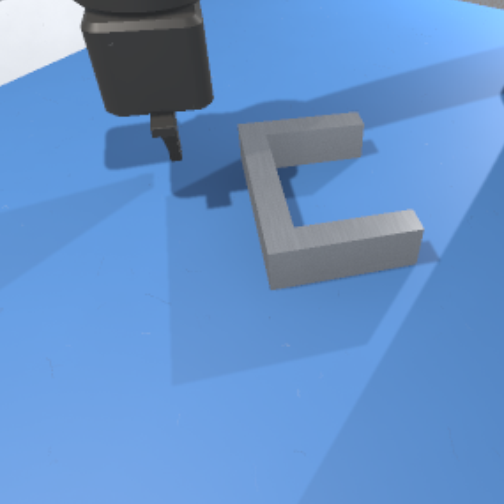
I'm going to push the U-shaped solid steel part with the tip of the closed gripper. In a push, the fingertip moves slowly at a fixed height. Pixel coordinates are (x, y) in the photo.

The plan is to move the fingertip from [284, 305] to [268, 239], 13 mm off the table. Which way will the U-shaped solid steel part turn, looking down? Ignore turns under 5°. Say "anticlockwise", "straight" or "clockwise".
clockwise
